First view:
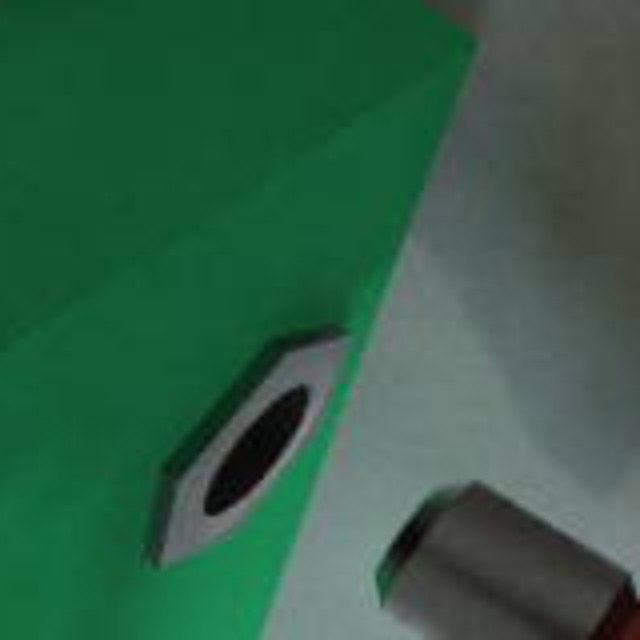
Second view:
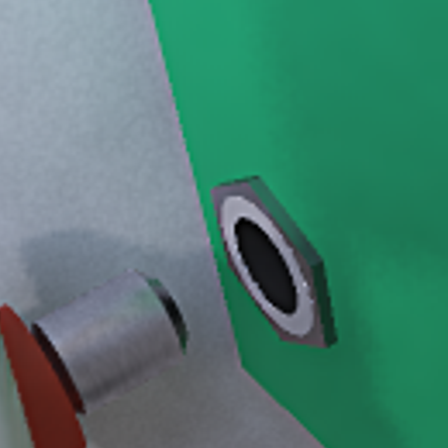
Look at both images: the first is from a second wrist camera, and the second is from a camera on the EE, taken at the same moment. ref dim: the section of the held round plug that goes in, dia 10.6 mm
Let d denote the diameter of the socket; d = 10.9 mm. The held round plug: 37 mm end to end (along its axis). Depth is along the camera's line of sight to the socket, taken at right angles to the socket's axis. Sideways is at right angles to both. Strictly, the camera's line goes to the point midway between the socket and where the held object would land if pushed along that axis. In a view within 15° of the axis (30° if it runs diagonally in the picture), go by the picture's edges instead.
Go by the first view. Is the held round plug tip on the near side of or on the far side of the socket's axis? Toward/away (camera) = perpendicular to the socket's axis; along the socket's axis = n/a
far side
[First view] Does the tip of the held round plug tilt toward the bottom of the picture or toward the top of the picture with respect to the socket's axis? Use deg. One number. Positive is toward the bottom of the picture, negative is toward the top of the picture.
0
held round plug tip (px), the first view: (409, 532)
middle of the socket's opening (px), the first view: (258, 451)
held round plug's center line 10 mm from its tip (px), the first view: (549, 620)
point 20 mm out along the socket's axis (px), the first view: (531, 635)
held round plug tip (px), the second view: (167, 309)
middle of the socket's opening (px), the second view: (265, 266)
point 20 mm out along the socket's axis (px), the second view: (90, 363)
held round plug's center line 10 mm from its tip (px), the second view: (79, 357)
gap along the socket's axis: 10.4 mm
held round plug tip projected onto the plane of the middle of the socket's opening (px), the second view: (256, 259)
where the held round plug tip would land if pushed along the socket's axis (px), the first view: (273, 436)
